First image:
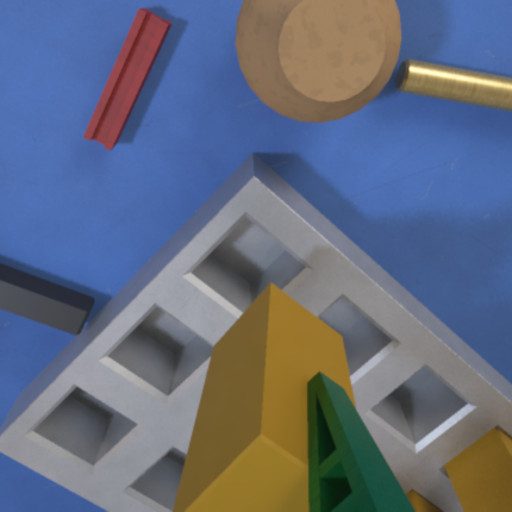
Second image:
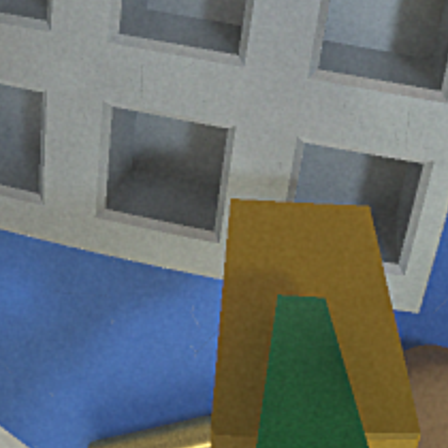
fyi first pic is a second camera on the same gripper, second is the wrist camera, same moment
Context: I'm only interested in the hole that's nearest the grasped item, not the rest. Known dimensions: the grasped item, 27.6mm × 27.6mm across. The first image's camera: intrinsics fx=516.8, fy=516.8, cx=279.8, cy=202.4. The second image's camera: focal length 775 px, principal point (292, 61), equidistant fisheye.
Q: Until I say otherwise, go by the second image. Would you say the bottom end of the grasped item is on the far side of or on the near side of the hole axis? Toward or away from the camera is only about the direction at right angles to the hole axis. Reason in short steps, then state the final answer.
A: The second image: leading end at (294, 258), hole at (353, 209)
The first image: leading end at (277, 340), hole at (248, 272)
Let g be the gap along the axis, d the offset away from the second image's camera, and s the offset to the right in the second image
s ≈ -11.8 mm
In the second image it looks 10.6 mm out along the axis: 0.47 g + 0.88 d + 0.06 s = 10.6
In the first image it looks 20.4 mm out along the axis: 0.49 g - 0.68 d - 0.54 s = 20.4
Solving: g = 26.7 mm, d = -1.4 mm
Final answer: near side
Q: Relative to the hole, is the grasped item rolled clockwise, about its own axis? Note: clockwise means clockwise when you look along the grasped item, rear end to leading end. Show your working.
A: Across its leading end, its midline runs from (230, 254) to (357, 261)
Matched to the hole, that would run from (231, 250) to (356, 265)
So it's rolled about 4° counterclockwise
Final answer: no
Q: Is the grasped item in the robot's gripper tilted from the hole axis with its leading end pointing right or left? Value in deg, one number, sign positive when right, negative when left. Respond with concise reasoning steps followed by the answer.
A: Leading end at (294, 258)
10 mm back along its center line: (296, 286)
If it were straight, that would be at (290, 285)
The difference has a component of 6.0 px right
At about 5.13 px/mm, that's 6.0 / 5.13 = 1.2 mm
Its rear end leans asin(1.2 / 10) = 7° that way, so its leading end points left
Final answer: -7
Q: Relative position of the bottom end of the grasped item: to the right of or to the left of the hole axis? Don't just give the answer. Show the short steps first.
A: Leading end at (294, 258), hole at (353, 209)
Gap along the axis ≈ 26.7 mm
Pushed straight in, it lands at (304, 199)
Its miss has a component of 49.6 px left
Scale that way ≈ 4.21 px/mm
Offset = 49.6 / 4.21 = 11.8 mm
Final answer: left
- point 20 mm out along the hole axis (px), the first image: (249, 304)
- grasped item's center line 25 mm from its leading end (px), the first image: (275, 392)
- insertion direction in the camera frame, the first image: [-0.07, -0.37, 0.93]
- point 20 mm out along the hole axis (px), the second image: (351, 253)
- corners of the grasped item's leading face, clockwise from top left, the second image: (233, 199), (365, 206), (350, 311), (228, 305)
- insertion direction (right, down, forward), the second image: [0.09, -0.29, 0.95]
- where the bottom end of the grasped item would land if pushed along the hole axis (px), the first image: (272, 293)
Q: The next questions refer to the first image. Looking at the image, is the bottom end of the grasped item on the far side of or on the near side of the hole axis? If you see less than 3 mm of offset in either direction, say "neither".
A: far side
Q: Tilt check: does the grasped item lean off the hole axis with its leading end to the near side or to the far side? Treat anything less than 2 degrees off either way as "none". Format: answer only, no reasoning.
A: far side
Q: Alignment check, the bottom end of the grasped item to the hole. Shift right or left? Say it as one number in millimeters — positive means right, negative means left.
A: -7.9
